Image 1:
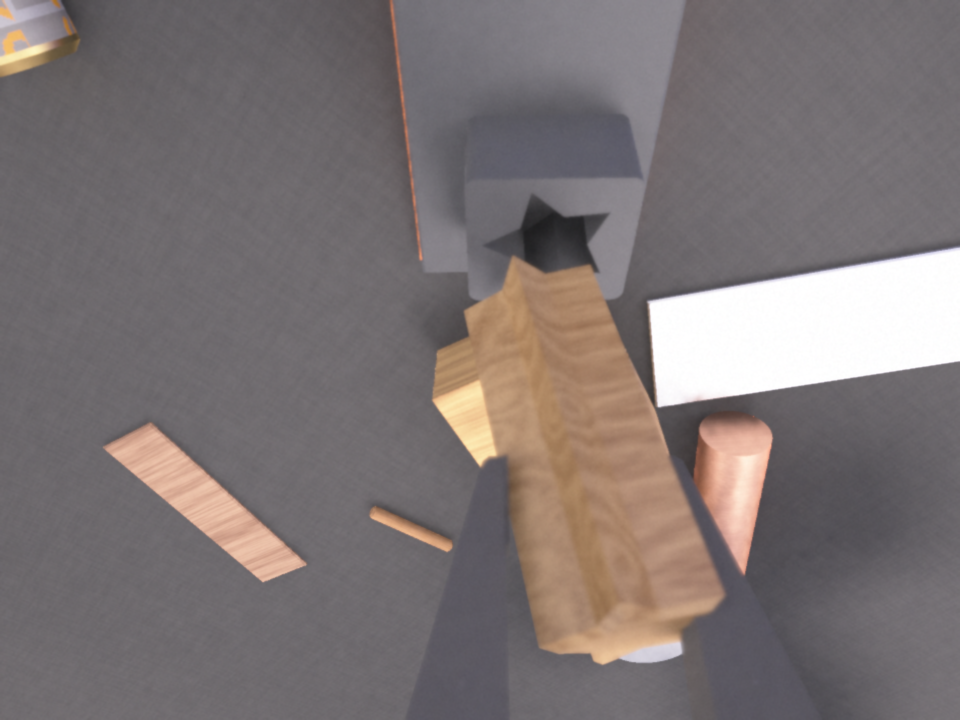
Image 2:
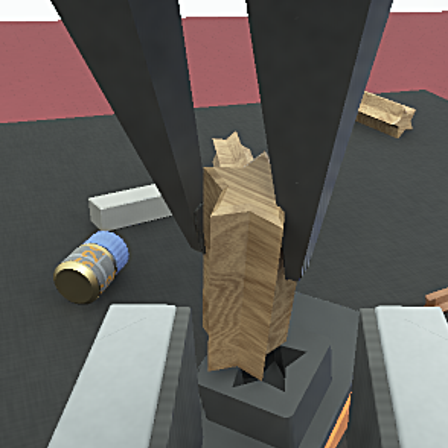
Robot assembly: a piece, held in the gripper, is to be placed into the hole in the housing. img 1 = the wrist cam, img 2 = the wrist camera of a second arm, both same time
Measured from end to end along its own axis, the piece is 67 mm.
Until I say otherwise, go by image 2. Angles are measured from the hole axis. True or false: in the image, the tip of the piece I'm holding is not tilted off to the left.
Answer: False
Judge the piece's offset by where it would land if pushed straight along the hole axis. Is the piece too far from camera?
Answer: No
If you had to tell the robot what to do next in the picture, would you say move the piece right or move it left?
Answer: I'd say move it right.
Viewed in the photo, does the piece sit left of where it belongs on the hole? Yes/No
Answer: Yes
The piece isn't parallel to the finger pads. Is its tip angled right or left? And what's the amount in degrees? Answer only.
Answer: 10° left
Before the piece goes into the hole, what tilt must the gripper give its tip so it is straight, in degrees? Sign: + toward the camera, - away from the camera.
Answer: +6°
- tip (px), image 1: (530, 297)
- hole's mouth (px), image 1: (549, 244)
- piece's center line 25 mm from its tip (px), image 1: (561, 397)
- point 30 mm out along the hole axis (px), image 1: (560, 360)
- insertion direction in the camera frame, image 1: [0.00, -0.79, 0.62]
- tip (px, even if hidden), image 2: (241, 347)
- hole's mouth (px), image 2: (263, 359)
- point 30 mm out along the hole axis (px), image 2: (254, 297)
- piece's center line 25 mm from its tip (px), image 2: (246, 297)
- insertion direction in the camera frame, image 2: [0.08, 0.70, 0.71]
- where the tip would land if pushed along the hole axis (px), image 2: (245, 367)
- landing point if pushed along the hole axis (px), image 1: (528, 262)
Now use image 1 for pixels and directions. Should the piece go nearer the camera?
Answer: Yes
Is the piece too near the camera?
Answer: No
